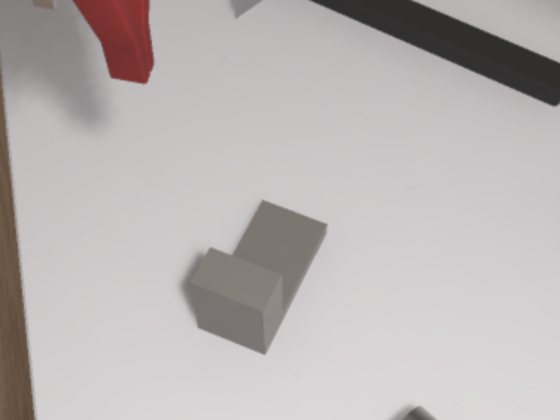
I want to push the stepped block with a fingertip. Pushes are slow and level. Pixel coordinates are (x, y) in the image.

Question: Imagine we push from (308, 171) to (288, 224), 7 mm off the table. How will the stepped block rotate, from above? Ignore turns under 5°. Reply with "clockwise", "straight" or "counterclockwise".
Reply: straight
